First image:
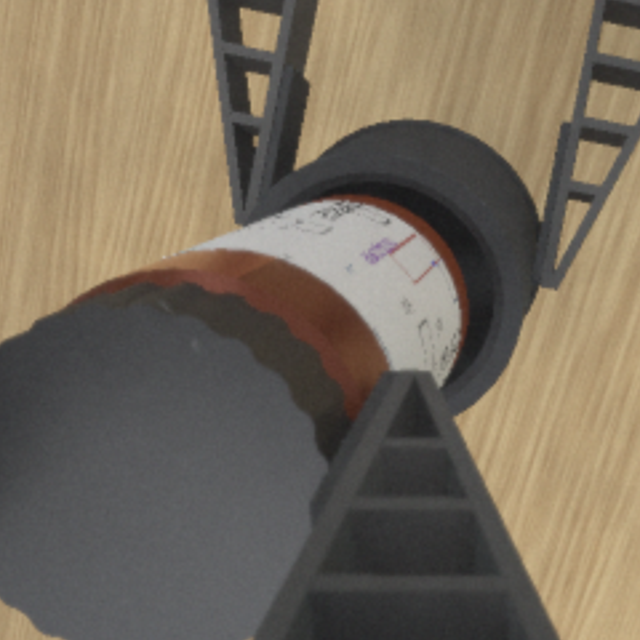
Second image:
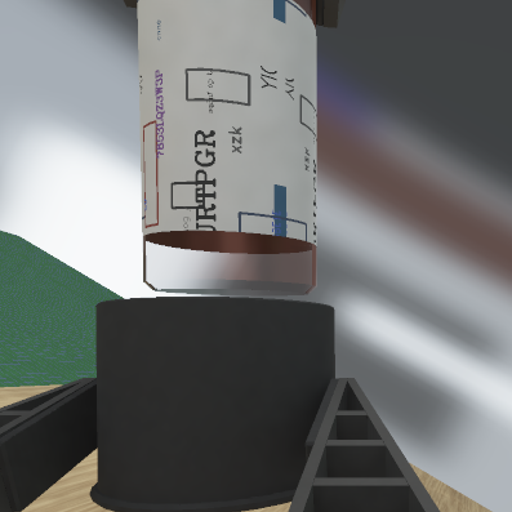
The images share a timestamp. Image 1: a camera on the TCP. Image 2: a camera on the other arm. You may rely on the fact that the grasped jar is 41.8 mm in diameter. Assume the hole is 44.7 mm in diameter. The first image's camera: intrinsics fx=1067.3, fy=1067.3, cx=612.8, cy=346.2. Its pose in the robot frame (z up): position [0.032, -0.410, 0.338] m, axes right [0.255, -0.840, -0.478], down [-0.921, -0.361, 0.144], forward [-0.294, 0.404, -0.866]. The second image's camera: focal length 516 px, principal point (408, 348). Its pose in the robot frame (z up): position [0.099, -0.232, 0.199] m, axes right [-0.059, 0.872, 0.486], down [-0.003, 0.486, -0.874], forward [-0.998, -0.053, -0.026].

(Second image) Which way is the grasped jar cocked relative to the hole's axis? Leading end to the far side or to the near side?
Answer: far side

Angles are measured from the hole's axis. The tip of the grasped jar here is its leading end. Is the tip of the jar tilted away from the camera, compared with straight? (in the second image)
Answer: Yes

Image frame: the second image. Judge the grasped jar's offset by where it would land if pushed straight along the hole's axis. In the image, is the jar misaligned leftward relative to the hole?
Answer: No

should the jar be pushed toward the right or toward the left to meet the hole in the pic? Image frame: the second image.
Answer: toward the left
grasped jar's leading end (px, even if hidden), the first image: (359, 305)
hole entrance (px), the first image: (376, 299)
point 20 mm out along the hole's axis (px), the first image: (353, 329)
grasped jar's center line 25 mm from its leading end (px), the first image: (323, 335)
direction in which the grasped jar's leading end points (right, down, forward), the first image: [0.01, -0.24, 0.97]
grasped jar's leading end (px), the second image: (234, 292)
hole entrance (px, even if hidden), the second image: (223, 307)
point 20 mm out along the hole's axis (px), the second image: (223, 229)
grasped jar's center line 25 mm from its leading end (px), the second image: (233, 194)
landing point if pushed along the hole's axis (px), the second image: (234, 307)
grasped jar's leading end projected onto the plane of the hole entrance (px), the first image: (363, 299)

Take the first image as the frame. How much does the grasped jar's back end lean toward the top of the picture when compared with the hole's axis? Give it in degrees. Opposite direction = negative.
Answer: 3.9

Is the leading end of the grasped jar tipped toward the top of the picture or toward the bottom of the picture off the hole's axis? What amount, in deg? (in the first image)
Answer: 3.9° down

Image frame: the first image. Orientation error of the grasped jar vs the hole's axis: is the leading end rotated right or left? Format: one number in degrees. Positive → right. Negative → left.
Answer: 0.5
